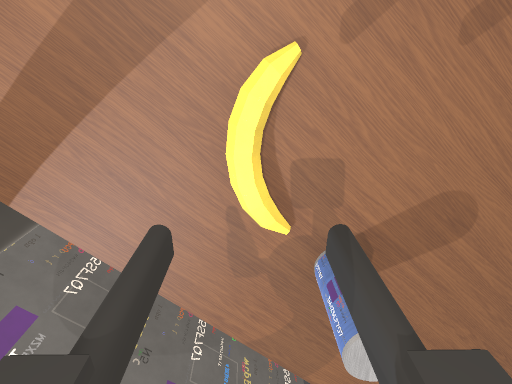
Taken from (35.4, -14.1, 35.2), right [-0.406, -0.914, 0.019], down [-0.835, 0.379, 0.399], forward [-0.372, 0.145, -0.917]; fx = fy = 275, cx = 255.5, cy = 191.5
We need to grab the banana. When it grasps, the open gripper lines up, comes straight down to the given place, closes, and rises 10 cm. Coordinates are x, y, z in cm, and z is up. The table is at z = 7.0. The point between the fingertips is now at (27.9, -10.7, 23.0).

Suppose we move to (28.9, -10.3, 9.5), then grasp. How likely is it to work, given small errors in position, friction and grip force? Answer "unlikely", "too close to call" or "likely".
too close to call

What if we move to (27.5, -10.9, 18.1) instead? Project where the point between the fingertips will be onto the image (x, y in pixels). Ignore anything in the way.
(254, 205)

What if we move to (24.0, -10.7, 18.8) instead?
(272, 250)

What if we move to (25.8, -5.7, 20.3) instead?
(195, 269)

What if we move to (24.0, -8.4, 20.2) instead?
(243, 274)
